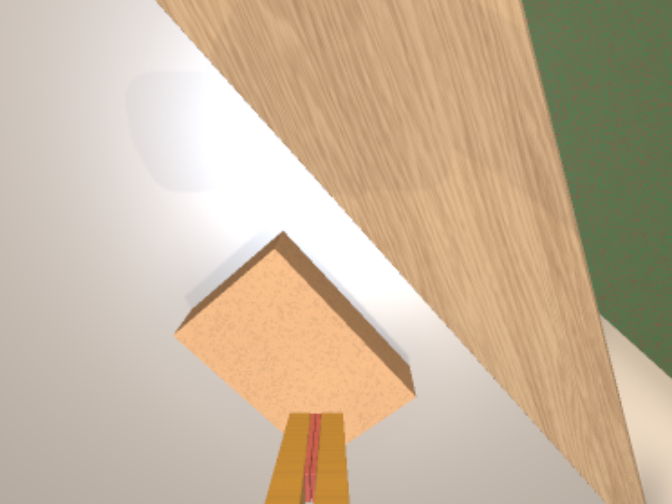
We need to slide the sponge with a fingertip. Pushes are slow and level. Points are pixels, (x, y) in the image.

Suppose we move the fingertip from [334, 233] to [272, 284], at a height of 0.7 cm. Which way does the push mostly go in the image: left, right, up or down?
left

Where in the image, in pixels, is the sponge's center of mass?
[300, 352]

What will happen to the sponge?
It slides, and turns counterclockwise by about 20° (seen from above).
